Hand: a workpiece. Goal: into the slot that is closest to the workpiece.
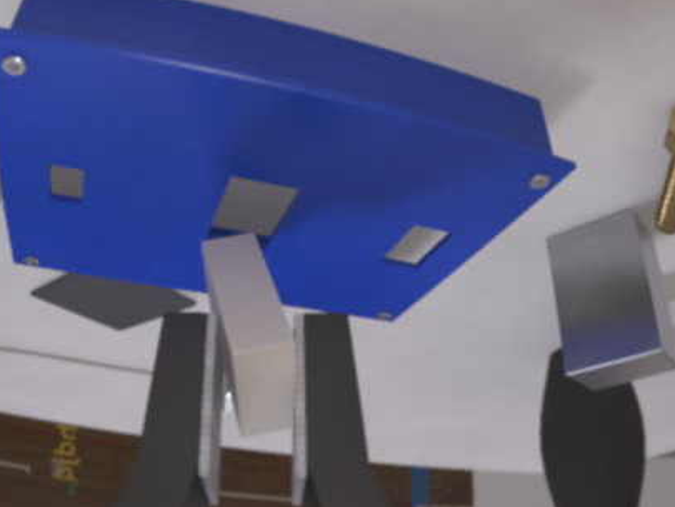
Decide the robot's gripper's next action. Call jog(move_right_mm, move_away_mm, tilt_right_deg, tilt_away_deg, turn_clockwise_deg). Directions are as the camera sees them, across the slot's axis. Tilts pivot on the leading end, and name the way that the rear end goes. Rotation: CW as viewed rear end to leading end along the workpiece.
jog(2.7, -2.0, -14, 26, 16)
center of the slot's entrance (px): (249, 217)
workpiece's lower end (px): (231, 281)
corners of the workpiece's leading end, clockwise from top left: (201, 241), (253, 232), (259, 317), (212, 326)
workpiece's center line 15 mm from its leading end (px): (247, 332)
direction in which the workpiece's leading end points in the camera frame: [-0.24, -0.63, 0.73]
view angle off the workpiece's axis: 40 degrees
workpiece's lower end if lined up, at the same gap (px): (245, 278)
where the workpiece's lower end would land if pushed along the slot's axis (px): (236, 220)
